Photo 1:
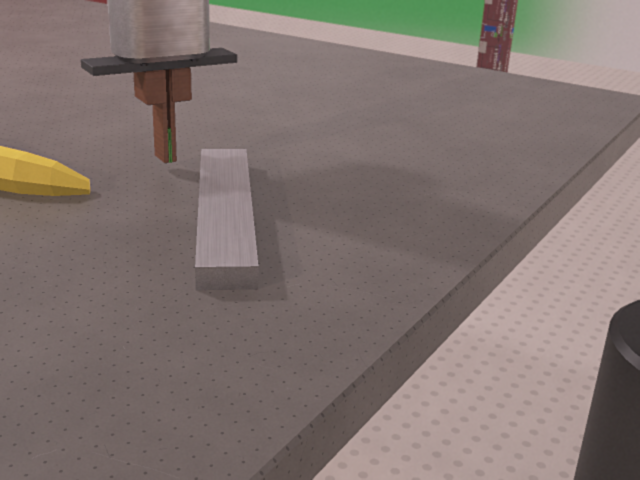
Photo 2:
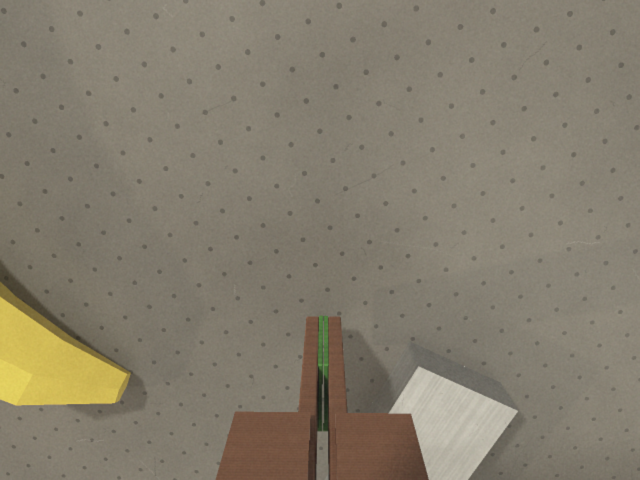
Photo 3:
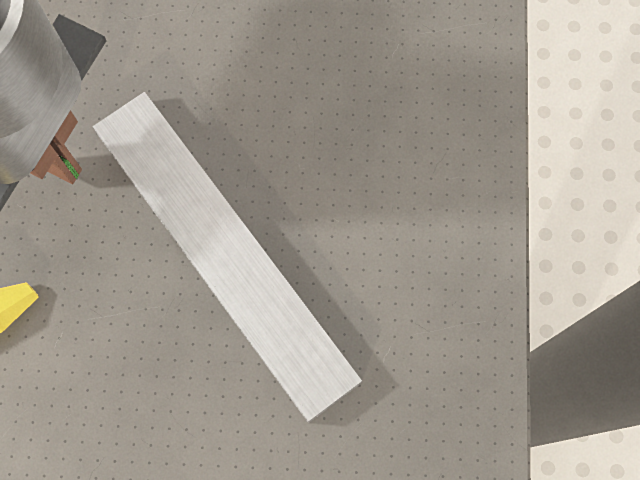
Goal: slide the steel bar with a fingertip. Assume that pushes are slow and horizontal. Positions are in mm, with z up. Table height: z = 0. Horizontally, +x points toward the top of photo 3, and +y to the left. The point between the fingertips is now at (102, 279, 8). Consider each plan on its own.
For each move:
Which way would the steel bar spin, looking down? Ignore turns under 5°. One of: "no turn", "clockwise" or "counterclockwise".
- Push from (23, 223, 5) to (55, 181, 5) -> counterclockwise
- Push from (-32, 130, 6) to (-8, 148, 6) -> no turn
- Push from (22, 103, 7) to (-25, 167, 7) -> clockwise
